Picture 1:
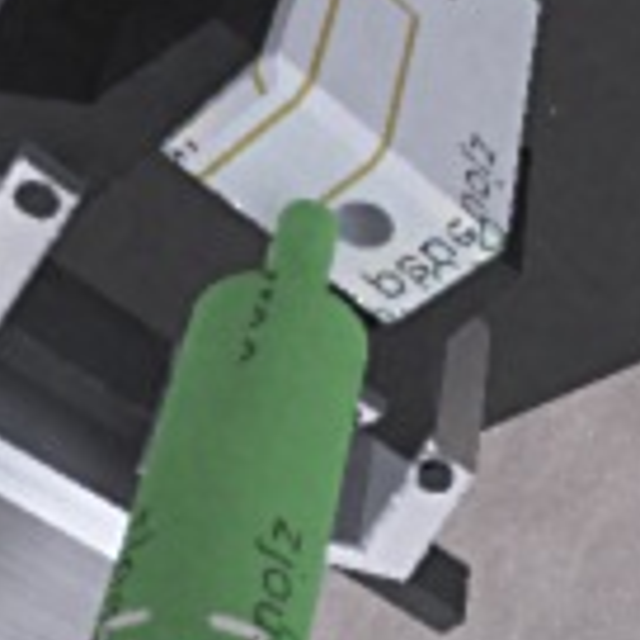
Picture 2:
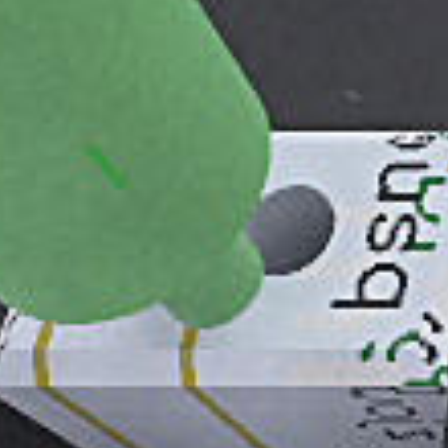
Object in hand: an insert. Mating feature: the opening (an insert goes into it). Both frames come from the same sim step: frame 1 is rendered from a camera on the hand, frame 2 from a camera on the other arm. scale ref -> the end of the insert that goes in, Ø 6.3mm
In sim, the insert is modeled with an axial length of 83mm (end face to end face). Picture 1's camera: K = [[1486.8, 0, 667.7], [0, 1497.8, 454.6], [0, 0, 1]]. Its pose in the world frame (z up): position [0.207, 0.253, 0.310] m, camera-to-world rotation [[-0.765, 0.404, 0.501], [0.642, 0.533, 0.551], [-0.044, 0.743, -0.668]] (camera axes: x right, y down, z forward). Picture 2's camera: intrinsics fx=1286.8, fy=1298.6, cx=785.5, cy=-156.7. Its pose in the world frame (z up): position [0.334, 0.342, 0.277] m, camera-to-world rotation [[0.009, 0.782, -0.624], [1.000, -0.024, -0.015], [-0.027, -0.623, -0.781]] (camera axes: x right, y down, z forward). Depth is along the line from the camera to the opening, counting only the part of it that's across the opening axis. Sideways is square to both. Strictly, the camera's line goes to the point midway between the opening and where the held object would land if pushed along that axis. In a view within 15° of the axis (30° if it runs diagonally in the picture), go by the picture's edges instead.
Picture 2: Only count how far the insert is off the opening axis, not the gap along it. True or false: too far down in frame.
True
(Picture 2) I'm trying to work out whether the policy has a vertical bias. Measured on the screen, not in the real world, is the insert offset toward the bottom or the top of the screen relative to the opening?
Bottom
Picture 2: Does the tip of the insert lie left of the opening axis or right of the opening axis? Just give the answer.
Left
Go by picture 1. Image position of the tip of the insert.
[310, 221]
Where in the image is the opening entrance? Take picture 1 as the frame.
[362, 225]
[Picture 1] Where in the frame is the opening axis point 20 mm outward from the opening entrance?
[329, 365]
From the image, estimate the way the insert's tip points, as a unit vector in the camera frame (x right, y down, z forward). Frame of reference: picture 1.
[0.02, -0.76, 0.65]
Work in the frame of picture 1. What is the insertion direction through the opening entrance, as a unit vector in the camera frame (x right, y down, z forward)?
[0.02, -0.75, 0.66]
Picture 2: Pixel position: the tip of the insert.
[217, 282]
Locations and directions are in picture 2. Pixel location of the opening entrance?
[287, 229]
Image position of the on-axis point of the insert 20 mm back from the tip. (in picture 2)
[97, 150]
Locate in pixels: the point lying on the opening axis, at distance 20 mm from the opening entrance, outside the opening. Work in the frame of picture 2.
[182, 89]
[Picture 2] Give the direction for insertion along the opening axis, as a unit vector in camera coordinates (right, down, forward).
[0.00, 0.63, 0.78]
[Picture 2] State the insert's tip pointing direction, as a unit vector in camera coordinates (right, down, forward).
[-0.01, 0.63, 0.78]
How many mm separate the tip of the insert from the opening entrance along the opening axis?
0.2 mm
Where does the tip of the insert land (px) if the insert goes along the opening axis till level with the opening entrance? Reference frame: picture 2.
[217, 284]
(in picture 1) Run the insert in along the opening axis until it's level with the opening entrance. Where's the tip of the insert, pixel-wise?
[310, 220]
